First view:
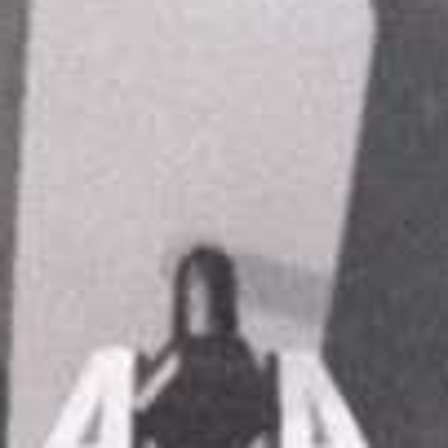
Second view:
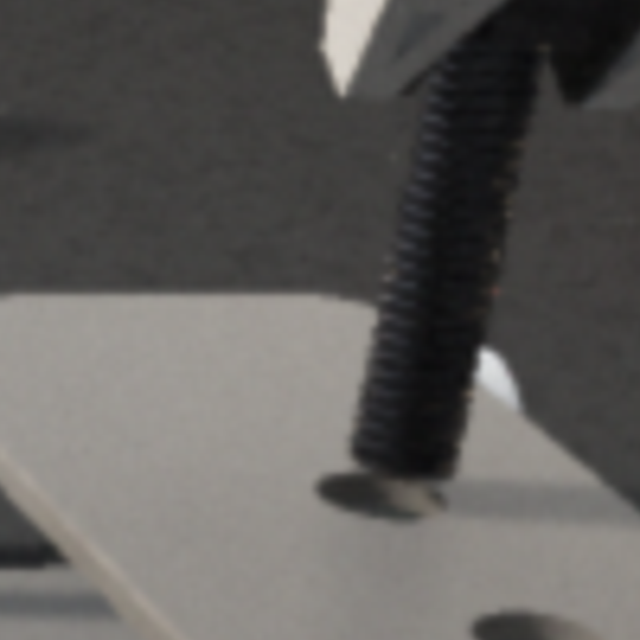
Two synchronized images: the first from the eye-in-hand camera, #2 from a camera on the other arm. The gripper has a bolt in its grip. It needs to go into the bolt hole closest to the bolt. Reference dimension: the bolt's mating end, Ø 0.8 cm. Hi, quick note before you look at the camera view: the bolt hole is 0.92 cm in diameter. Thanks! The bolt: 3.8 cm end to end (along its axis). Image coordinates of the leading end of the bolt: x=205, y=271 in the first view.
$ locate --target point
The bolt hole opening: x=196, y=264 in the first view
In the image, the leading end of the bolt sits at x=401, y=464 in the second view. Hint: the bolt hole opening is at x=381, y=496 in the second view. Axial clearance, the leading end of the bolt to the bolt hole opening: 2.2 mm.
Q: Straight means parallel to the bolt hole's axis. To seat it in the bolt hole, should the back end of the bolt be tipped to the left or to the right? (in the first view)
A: left
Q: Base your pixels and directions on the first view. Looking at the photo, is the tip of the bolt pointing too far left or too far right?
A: It's pointing too far left.
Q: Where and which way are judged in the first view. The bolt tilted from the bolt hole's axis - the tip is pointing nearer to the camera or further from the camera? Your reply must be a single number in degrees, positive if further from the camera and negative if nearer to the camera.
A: 0
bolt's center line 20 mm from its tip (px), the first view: x=205, y=338
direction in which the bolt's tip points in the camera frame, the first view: [0.02, -0.41, 0.91]
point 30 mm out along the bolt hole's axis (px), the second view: x=443, y=74
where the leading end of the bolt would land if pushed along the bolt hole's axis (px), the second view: x=397, y=494
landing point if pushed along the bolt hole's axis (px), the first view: x=206, y=264
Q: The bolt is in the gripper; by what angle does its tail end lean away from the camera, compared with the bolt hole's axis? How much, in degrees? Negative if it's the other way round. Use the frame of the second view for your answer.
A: 1
